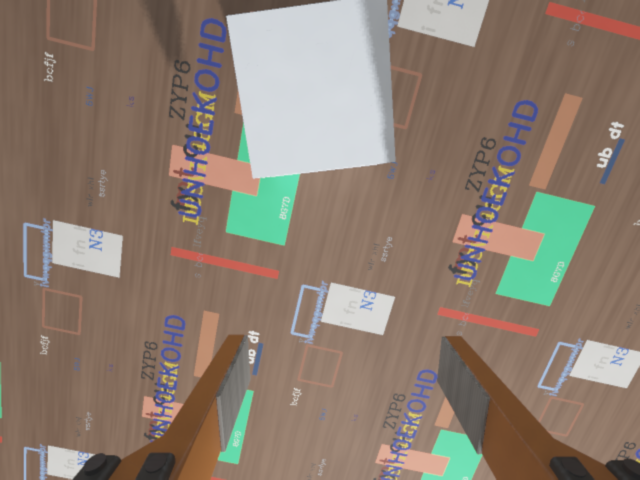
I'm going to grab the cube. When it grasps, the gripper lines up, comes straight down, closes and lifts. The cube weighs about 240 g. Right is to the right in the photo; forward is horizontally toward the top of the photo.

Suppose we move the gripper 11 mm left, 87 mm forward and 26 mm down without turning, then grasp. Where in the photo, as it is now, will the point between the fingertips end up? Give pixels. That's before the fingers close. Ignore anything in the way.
[319, 166]

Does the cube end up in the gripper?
Yes.
